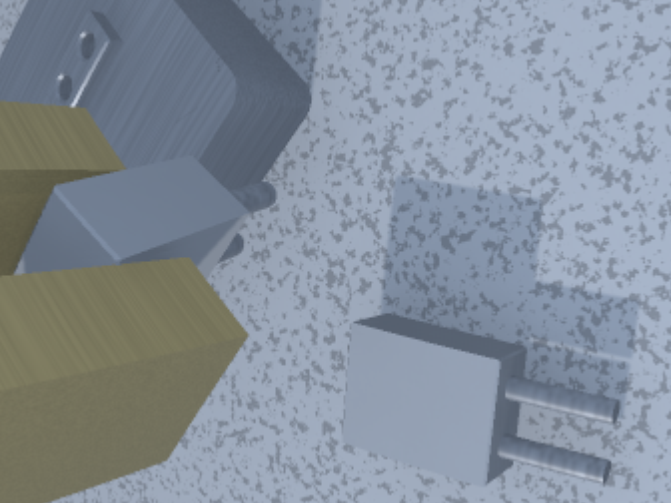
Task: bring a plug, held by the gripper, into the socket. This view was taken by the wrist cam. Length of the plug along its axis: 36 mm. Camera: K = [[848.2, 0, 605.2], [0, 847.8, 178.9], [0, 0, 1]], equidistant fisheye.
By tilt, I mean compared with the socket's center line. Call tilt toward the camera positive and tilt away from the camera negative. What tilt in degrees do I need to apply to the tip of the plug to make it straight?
+11°
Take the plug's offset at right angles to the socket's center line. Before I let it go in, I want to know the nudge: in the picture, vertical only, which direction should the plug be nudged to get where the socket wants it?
Up
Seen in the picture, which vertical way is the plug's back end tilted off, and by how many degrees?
Down, 7°
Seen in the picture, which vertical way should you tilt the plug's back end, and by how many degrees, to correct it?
Up, 7°
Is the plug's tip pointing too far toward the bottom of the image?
No
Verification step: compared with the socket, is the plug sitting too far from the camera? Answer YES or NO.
NO
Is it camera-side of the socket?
Yes.
